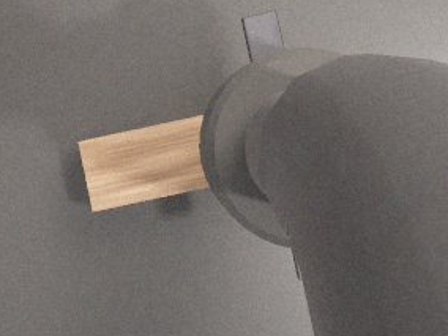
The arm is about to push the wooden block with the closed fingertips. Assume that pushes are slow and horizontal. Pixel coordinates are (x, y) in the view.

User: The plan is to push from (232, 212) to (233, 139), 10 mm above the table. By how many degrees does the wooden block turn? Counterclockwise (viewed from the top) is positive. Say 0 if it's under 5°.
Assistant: 30
